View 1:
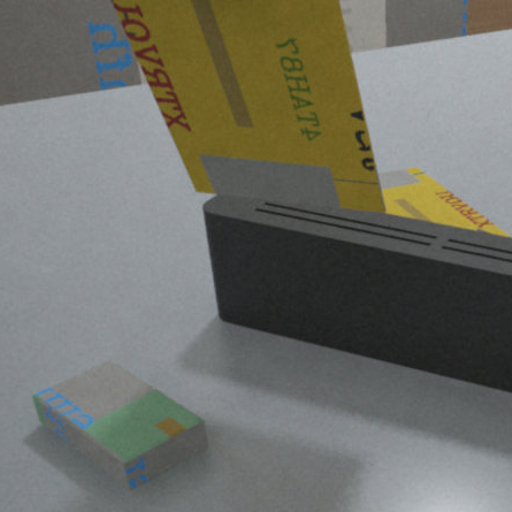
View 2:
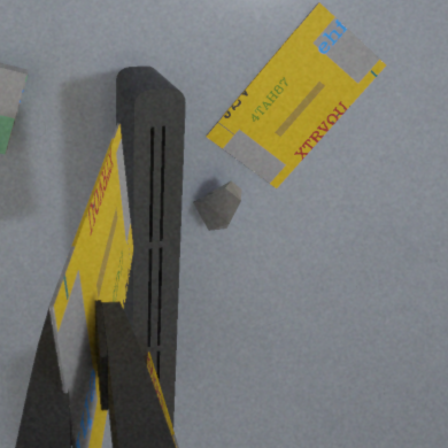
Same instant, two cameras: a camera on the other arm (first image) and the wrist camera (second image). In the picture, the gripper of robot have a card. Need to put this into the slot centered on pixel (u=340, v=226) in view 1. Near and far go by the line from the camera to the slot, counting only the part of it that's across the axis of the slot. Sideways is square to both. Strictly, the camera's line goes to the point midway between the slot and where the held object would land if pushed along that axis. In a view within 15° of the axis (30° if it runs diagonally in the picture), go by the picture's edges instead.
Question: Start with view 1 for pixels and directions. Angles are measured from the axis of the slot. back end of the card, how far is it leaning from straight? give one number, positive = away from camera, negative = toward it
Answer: -17.3°
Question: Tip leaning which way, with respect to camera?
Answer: Away from the camera.
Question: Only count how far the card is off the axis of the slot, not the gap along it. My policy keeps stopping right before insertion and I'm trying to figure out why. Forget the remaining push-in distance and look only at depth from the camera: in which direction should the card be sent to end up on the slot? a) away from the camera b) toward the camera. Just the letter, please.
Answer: a
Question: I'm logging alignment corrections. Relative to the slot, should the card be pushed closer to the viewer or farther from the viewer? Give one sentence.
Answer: It should be pushed farther from the viewer.
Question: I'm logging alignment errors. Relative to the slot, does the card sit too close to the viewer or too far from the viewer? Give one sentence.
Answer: It sits too close to the viewer.
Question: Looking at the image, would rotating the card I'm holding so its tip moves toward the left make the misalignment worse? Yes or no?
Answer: No
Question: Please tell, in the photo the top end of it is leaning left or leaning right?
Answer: left
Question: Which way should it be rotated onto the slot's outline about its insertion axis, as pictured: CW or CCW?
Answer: CW
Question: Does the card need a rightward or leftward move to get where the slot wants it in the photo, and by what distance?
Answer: Rightward, 13.3 mm
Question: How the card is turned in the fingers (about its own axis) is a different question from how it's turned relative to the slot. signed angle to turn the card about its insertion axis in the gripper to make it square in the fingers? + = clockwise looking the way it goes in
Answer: +5.6°
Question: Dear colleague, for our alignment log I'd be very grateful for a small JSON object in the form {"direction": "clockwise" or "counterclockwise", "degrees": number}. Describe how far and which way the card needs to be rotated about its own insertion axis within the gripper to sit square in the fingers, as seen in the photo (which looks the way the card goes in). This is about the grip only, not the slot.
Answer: {"direction": "clockwise", "degrees": 5.6}
